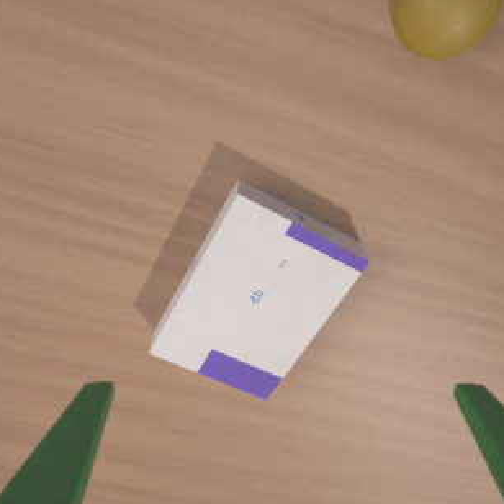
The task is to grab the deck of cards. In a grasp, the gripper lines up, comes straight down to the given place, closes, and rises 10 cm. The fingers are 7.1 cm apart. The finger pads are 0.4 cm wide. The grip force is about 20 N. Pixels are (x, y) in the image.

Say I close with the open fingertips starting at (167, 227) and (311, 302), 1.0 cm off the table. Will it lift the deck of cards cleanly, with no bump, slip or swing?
No
